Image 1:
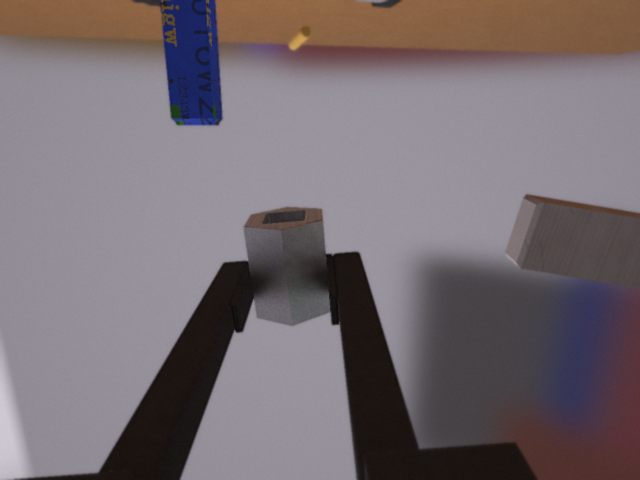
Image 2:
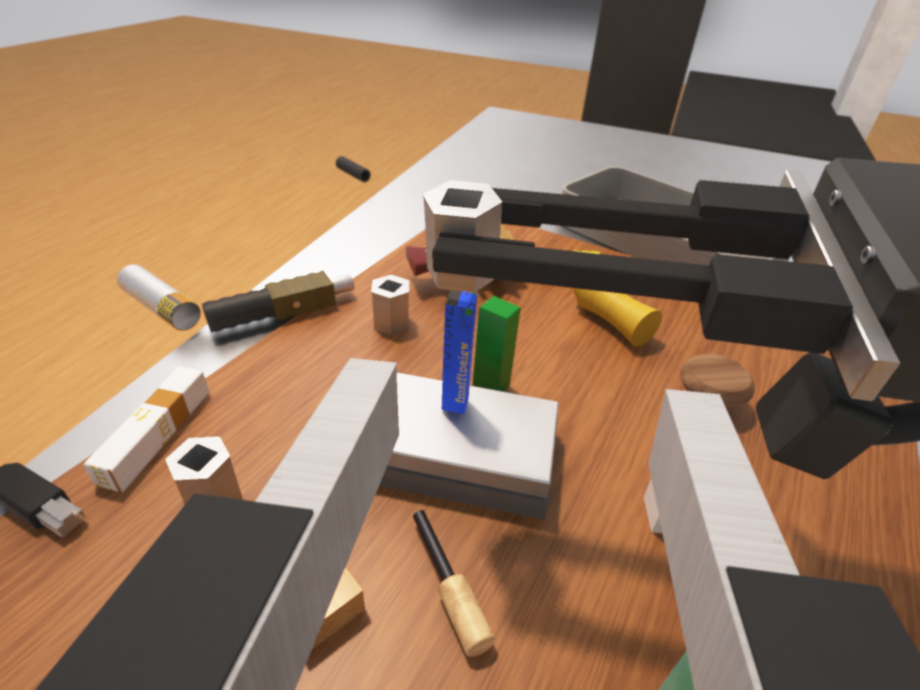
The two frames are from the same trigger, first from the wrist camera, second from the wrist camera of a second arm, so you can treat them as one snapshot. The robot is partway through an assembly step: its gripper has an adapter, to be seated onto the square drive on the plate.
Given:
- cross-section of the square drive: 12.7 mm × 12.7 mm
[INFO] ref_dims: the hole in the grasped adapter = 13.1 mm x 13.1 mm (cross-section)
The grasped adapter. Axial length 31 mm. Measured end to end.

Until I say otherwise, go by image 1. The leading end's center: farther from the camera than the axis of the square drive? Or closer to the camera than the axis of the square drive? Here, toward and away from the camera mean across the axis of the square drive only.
Closer
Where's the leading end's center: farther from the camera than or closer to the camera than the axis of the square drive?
Closer
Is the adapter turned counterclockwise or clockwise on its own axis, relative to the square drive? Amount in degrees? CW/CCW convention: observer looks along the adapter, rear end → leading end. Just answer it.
0°
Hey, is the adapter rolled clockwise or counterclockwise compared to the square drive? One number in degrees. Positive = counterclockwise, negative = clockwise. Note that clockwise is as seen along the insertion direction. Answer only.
0
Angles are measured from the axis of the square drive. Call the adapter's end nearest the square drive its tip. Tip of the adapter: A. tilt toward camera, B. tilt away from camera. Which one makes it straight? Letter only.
B
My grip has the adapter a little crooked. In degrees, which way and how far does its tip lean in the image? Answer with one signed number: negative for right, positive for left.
5°
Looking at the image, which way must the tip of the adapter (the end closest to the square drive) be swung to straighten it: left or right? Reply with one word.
right
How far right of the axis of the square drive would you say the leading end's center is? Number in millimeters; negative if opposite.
24.9
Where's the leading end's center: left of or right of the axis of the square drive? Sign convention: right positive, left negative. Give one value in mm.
24.9
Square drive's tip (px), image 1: [198, 125]
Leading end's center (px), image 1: [284, 216]
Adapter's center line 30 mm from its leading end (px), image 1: [294, 302]
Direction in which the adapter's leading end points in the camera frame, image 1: [-0.08, -0.95, -0.30]
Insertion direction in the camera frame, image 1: [0.00, -0.96, -0.26]
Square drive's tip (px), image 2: [461, 295]
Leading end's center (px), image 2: [462, 272]
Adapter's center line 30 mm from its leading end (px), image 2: [462, 201]
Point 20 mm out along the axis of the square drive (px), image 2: [464, 256]
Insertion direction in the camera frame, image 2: [-0.05, 0.78, 0.62]
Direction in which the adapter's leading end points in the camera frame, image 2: [0.01, 0.74, 0.68]
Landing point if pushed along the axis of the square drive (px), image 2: [459, 330]
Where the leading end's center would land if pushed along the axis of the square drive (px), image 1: [282, 125]
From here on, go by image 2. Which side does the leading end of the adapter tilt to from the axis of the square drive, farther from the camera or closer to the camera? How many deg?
Farther, 4°
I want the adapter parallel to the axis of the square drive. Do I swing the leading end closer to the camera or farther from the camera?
Closer
